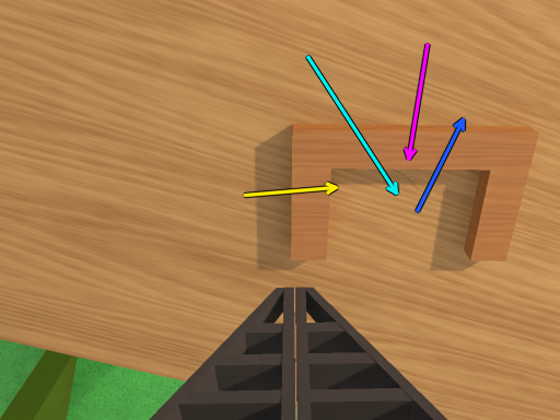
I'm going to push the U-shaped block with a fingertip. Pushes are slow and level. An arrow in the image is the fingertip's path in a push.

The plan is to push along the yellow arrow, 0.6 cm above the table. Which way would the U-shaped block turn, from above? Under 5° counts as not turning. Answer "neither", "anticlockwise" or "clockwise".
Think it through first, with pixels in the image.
The push goes from (245, 195) to (336, 187).
In the image, it goes mostly right.
The center of mass is at (406, 179).
The push's line passes through the center of mass.
Pushing right, through the center of mass, slides it with almost no turn.
Answer: neither
